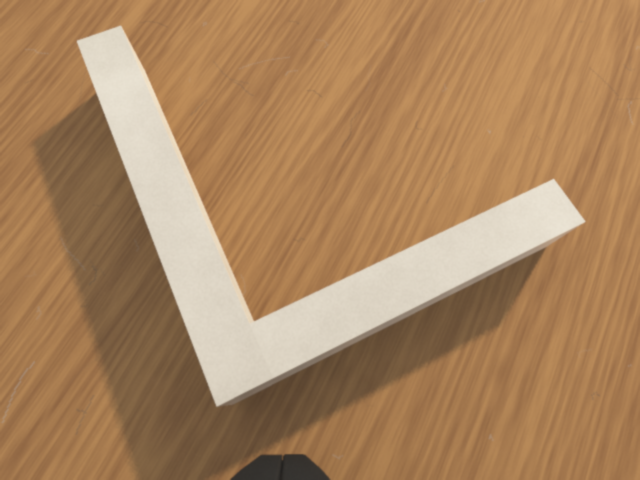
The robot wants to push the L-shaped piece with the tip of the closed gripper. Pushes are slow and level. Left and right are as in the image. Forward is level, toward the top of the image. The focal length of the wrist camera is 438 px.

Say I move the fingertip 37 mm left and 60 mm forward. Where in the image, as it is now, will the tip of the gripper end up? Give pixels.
(180, 268)

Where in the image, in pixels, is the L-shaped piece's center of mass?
(275, 235)

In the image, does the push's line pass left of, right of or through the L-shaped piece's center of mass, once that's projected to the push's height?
Left of it

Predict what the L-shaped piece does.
It slides, and turns clockwise by about 25° (seen from above).

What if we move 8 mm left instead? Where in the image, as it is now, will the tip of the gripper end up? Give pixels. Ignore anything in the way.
(256, 458)
